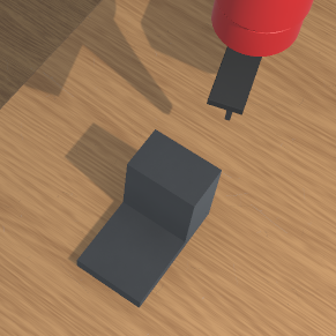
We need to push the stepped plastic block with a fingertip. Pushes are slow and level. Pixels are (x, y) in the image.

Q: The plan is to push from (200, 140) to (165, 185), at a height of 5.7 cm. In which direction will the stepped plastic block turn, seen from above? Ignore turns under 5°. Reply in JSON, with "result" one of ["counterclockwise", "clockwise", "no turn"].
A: {"result": "no turn"}
